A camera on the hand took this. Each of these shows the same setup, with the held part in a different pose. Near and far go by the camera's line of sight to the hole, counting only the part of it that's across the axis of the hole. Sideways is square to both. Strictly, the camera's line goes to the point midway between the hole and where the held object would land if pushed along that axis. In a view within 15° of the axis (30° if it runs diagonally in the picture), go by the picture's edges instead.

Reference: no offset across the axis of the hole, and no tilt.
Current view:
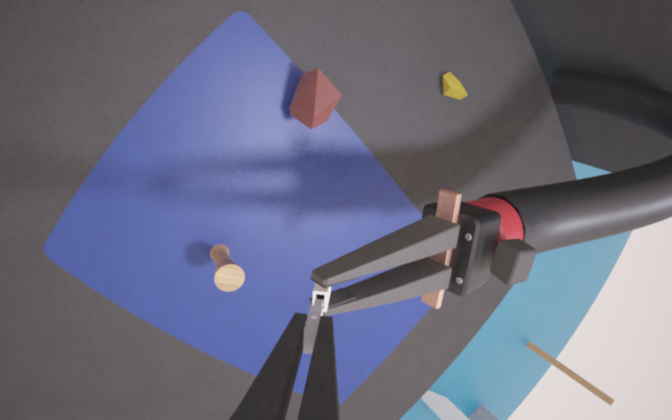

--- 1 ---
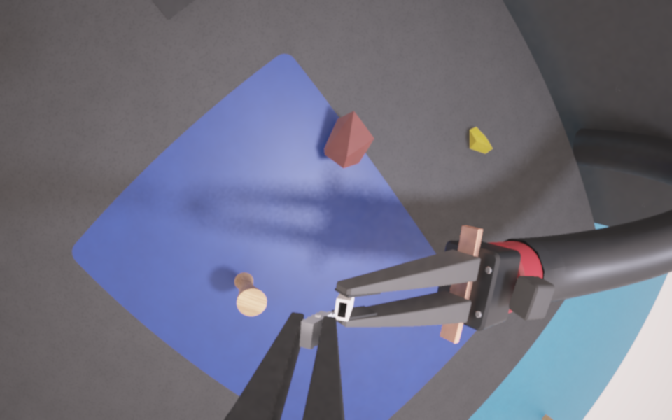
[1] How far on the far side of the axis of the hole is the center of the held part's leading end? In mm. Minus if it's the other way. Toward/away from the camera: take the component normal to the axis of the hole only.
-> 3
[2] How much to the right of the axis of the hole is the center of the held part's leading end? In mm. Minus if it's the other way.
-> -3
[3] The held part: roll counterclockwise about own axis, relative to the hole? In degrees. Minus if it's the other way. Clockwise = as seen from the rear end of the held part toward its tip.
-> 2.2
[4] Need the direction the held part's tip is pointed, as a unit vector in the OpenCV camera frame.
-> [0.33, 0.07, 0.94]

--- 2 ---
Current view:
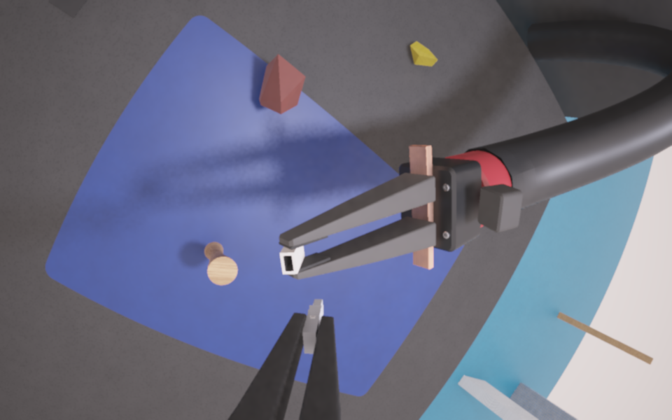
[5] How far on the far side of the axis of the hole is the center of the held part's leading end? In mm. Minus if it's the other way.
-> 13
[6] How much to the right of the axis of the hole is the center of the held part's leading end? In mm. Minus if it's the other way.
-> 21
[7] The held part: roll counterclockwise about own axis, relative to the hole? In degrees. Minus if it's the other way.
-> -3.7
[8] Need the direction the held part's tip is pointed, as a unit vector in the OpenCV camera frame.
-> [0.08, -0.26, 0.96]

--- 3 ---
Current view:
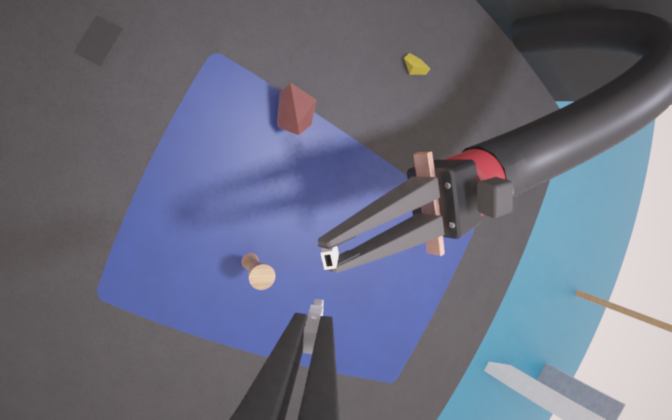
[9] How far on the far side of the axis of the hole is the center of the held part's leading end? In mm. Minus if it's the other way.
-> 2
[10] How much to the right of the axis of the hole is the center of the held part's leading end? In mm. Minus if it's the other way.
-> 1
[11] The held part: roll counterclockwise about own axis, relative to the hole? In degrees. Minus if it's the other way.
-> -15.3
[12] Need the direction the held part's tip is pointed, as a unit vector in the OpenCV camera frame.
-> [0.08, -0.26, 0.96]

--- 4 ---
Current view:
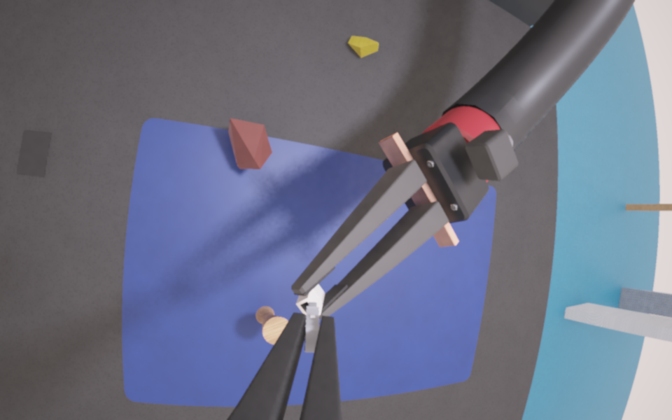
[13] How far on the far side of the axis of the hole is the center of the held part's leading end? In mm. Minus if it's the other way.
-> -4
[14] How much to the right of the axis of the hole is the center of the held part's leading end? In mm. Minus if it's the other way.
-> 2
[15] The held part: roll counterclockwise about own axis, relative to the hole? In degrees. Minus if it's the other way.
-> -36.6
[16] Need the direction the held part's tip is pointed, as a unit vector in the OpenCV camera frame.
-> [-0.05, -0.17, 0.98]

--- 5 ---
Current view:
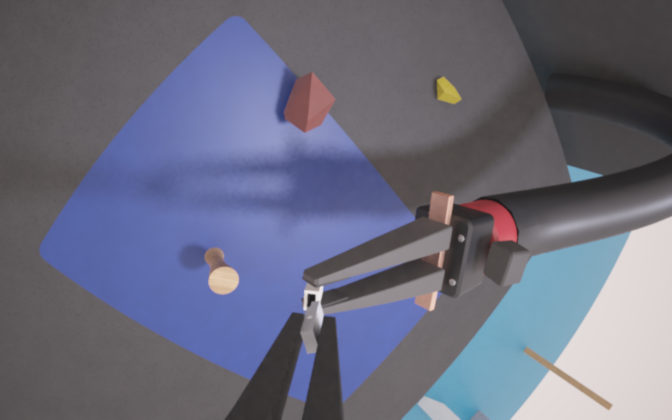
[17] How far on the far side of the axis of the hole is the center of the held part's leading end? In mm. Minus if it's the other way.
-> 0
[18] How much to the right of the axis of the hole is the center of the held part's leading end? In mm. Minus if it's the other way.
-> 4
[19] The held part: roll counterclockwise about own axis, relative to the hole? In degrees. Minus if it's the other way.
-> 17.8
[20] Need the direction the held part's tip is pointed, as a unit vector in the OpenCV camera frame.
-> [0.05, -0.21, 0.98]

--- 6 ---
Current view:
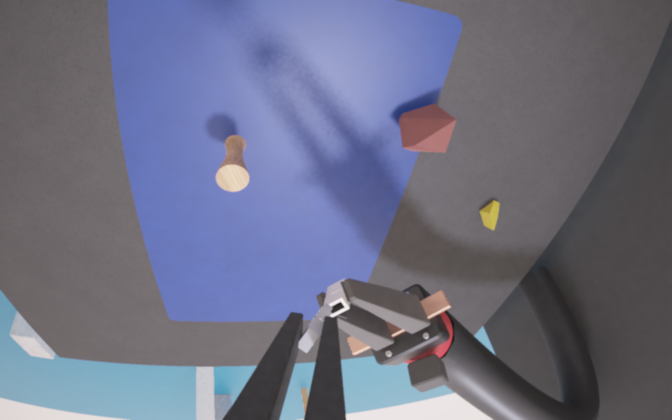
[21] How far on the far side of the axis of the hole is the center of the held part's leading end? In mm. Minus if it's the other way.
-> -3
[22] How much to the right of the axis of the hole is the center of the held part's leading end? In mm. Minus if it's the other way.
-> -5
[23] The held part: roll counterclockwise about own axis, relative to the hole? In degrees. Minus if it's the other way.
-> 25.9
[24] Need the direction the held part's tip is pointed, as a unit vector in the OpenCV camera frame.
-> [0.21, -0.15, 0.97]

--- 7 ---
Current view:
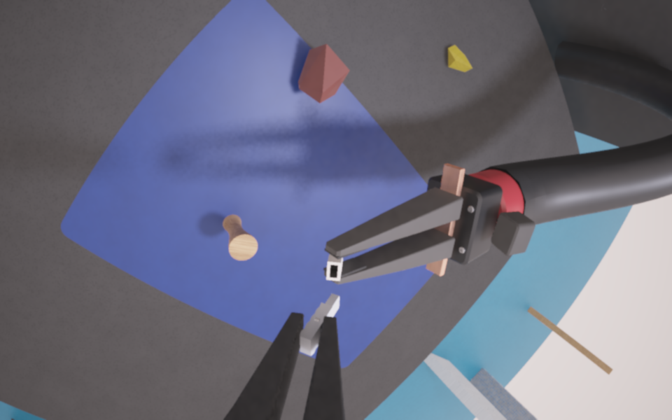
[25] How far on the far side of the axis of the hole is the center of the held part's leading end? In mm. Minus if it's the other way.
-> -1
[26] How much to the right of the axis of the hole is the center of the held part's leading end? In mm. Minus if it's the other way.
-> 3
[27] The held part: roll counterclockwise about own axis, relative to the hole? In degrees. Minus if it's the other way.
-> -0.7
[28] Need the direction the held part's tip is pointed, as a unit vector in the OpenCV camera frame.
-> [0.41, -0.45, 0.79]
